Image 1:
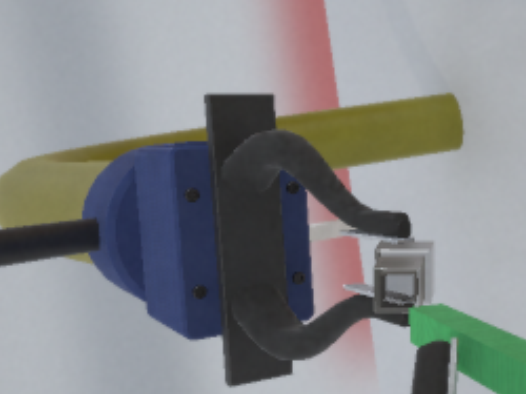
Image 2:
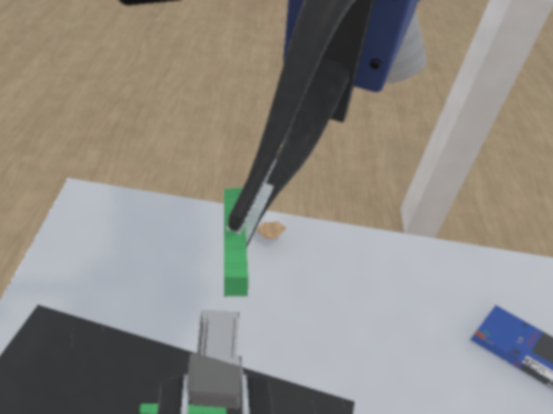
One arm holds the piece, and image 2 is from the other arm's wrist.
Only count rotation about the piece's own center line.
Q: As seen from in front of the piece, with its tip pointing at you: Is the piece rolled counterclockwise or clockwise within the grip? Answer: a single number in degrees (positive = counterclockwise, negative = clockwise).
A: -1.2
